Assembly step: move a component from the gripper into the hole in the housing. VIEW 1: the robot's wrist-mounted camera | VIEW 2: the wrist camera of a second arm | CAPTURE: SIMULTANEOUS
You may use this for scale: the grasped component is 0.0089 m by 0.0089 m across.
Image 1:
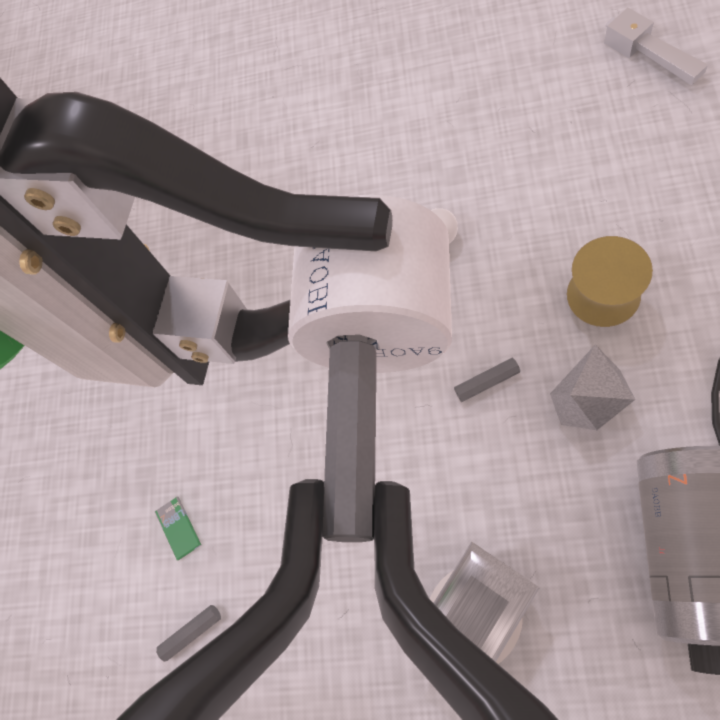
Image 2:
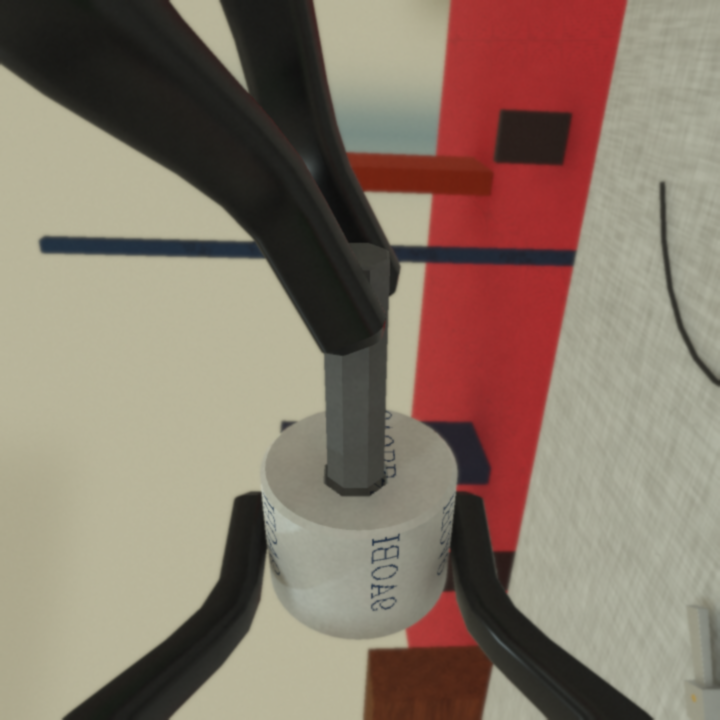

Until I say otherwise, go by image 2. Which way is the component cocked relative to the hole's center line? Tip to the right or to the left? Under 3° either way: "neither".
neither
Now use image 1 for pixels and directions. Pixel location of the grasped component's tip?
(353, 348)
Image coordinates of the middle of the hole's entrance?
(353, 345)
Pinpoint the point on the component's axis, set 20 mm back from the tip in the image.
(350, 446)
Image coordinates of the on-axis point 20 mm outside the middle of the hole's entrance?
(350, 443)
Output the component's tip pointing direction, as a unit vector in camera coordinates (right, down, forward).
[0.02, -0.93, 0.37]
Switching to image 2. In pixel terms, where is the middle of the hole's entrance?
(355, 474)
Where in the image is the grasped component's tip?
(355, 470)
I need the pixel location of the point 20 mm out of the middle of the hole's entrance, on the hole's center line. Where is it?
(355, 369)
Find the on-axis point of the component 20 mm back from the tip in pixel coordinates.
(355, 364)
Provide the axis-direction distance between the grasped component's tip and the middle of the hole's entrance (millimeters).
0.7
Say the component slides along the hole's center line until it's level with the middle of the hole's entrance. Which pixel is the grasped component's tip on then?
(355, 473)
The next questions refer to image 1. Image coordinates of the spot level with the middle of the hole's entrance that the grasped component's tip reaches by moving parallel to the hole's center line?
(353, 345)
